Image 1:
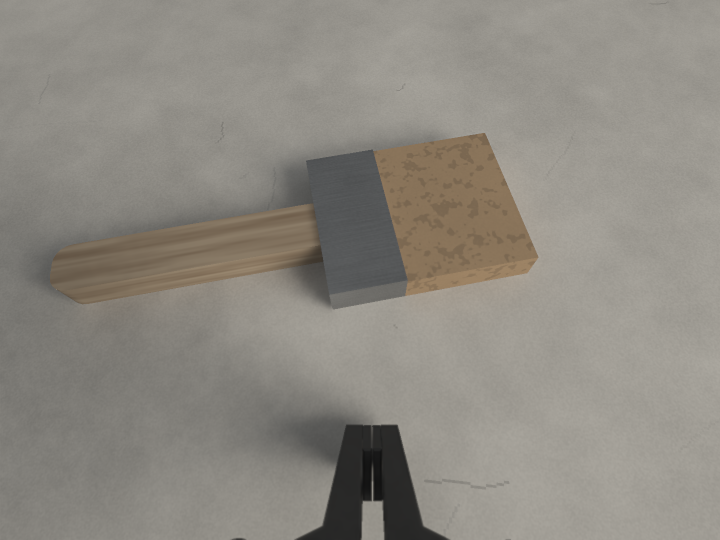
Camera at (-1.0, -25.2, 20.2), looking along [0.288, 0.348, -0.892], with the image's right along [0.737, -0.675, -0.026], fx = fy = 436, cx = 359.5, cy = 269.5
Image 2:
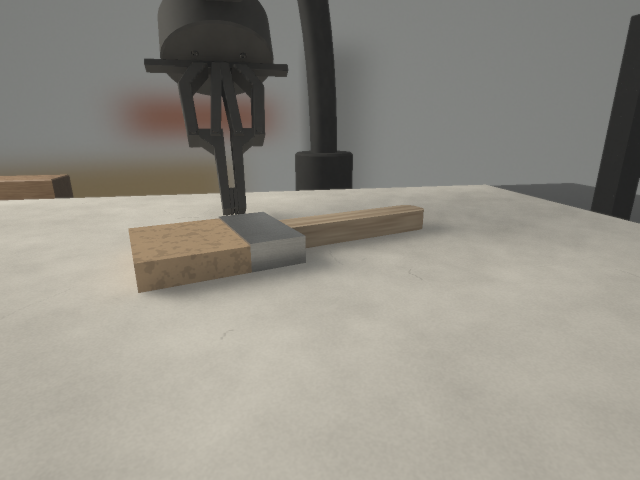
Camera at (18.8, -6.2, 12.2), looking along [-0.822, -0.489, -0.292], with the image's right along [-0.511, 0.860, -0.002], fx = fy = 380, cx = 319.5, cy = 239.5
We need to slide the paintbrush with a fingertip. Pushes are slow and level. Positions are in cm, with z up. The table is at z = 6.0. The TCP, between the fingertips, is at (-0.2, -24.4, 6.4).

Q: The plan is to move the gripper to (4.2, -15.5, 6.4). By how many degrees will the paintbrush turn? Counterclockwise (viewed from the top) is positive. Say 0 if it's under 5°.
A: -29
